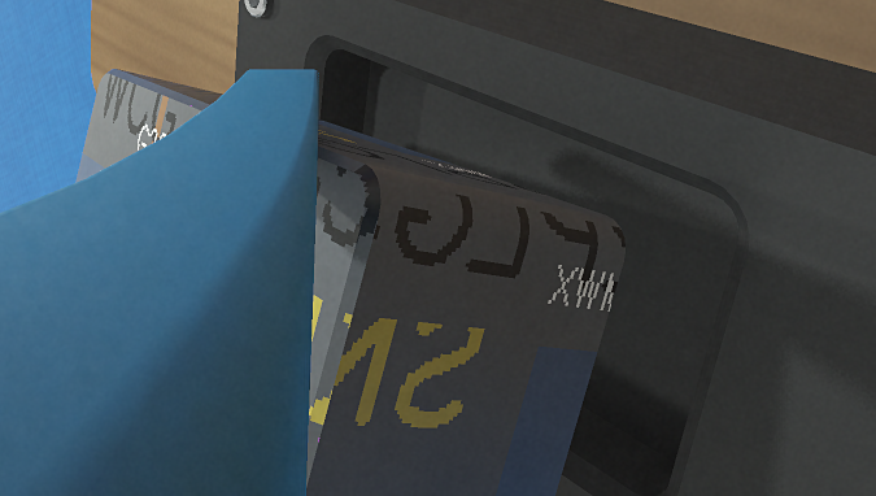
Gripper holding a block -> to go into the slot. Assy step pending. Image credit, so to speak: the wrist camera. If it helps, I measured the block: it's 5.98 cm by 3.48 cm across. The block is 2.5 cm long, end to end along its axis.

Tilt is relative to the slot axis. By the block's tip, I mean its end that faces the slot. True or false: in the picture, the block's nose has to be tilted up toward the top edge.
True
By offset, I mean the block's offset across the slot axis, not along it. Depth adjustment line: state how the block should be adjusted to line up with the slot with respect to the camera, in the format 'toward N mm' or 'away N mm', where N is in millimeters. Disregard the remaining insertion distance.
away 2 mm
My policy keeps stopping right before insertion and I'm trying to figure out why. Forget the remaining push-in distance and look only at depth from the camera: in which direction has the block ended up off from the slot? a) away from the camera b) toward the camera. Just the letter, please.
b
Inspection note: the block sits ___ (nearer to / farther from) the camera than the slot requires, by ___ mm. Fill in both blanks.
Nearer to, 2 mm
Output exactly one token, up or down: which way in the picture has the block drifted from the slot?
down
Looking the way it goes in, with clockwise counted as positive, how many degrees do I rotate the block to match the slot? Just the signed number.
+8
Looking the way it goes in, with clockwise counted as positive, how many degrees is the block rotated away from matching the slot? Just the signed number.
-8
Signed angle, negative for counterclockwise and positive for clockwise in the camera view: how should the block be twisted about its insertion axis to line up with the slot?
8°
